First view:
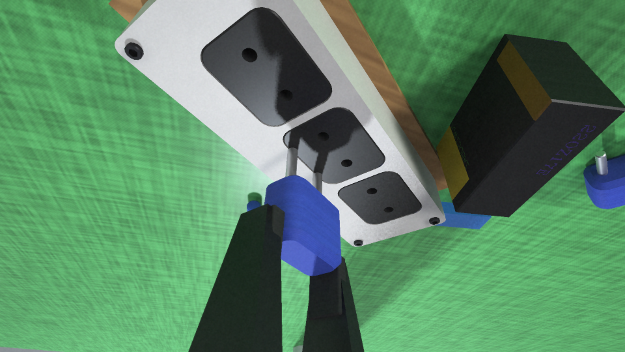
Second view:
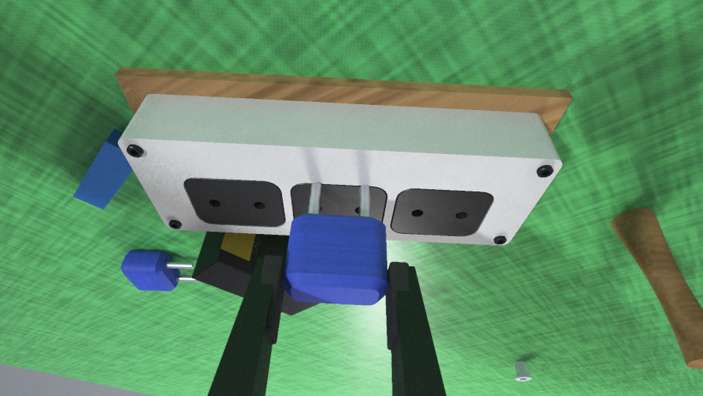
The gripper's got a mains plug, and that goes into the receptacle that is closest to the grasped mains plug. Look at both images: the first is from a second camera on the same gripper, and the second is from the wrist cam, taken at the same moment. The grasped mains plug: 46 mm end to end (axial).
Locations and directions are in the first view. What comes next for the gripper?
Shift the mains plug 12.8 mm right and 7.8 mm toward the camera. Then push it straight in.
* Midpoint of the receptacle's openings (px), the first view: (335, 150)
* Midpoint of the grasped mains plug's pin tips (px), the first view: (305, 163)
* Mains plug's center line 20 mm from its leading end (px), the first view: (304, 199)
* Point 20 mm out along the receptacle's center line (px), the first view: (336, 188)
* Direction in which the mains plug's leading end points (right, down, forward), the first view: [0.02, -0.77, 0.64]
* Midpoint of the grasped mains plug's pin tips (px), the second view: (340, 186)
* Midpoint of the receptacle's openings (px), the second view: (338, 209)
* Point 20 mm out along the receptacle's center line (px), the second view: (336, 249)
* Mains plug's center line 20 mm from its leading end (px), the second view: (338, 228)
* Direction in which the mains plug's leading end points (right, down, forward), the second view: [0.03, -0.78, 0.63]
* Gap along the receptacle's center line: 0.2 mm
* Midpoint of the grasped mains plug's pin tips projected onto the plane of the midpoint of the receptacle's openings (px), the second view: (340, 186)
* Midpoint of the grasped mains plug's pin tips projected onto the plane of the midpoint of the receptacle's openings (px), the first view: (305, 162)
